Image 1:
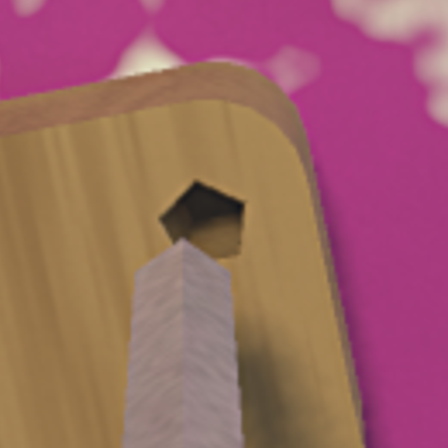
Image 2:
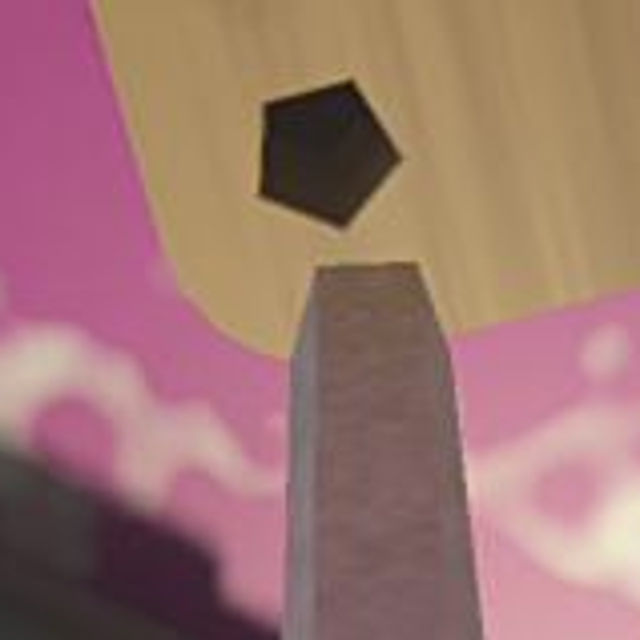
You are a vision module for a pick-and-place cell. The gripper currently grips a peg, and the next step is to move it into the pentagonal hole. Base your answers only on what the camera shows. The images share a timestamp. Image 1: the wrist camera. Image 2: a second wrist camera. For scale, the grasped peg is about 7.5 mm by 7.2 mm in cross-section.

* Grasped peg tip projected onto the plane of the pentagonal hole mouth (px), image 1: [196, 205]
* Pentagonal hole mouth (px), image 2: [324, 153]
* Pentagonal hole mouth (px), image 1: [204, 225]
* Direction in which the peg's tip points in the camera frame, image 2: [-0.04, -0.53, 0.85]
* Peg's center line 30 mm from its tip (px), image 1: [182, 411]
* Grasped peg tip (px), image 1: [182, 286]
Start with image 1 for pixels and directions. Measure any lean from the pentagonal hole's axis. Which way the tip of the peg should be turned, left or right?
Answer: It should be turned to the right.
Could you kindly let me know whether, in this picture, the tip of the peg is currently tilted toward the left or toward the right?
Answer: The tip is tilted toward the left.
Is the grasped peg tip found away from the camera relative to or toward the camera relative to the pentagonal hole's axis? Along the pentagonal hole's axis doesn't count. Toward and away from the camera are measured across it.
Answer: Toward
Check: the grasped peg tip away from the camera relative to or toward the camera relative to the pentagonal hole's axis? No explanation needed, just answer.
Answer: Toward
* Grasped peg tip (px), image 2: [369, 331]
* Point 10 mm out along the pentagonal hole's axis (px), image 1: [199, 256]
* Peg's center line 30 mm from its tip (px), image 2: [381, 601]
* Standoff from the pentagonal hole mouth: 24.8 mm
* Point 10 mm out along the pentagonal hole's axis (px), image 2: [334, 204]
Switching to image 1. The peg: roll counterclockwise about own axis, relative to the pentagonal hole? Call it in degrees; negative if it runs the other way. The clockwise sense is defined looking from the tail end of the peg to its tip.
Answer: -12
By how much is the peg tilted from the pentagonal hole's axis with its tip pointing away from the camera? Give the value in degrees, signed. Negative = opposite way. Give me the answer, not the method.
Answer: +1
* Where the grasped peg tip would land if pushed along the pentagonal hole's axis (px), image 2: [339, 186]
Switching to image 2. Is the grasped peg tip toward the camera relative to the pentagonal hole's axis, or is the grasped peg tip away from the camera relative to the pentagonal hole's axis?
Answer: Away
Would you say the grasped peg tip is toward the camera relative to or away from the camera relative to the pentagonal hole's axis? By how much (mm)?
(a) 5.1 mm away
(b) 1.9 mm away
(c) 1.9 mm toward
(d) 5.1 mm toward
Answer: b
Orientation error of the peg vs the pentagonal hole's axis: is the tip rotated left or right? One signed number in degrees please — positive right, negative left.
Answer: +3
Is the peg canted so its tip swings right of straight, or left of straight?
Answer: Right
